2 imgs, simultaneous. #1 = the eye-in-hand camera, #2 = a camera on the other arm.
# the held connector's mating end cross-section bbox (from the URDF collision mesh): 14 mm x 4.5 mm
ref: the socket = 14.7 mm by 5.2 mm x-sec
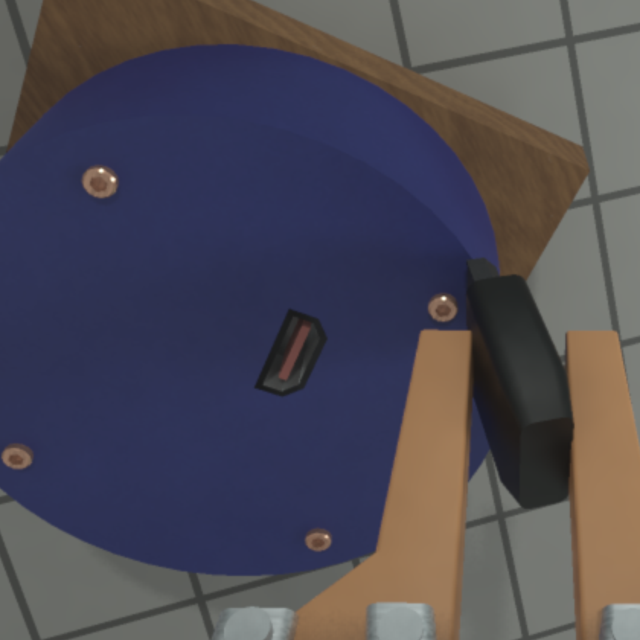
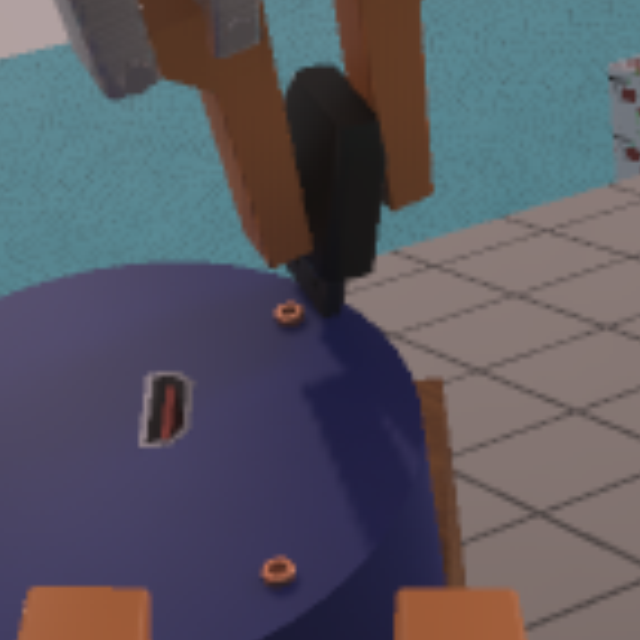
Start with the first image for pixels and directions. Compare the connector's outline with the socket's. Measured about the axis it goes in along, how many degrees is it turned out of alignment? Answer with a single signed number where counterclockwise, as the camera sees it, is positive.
+26.6 degrees

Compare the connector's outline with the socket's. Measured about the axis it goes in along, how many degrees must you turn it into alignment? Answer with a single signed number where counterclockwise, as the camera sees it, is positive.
-26.6 degrees

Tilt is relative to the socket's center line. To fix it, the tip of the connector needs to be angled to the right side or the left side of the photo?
It needs to be angled to the right side.

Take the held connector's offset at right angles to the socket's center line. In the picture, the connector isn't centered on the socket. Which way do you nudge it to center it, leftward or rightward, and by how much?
Leftward, 28.0 mm

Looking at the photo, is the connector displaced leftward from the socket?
No

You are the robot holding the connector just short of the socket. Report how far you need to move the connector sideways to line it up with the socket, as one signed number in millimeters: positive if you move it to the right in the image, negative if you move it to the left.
-28.0 mm

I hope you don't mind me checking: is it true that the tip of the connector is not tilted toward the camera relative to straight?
No

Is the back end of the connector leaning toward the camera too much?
No

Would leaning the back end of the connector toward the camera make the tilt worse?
No

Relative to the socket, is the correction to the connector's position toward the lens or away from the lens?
Away from the lens

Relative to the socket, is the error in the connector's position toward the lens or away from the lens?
Toward the lens

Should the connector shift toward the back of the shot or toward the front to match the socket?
Toward the back
